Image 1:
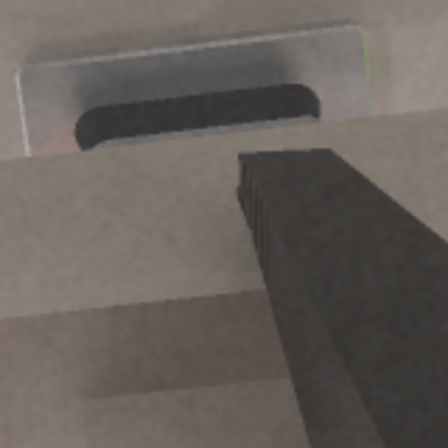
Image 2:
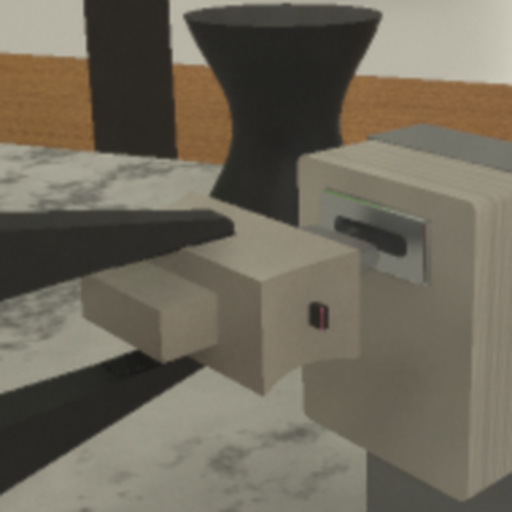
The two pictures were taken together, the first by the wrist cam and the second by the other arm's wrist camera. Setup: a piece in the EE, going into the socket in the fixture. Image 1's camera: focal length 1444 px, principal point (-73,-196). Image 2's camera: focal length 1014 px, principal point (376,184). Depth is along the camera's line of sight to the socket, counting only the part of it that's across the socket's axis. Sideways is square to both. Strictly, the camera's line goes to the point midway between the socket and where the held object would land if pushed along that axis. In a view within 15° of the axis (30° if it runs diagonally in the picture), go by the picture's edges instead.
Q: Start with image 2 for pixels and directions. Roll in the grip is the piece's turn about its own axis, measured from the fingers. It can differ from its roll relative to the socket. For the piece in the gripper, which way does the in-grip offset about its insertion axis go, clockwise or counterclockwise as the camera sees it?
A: counterclockwise

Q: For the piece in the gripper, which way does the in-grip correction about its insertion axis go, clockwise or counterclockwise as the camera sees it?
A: clockwise
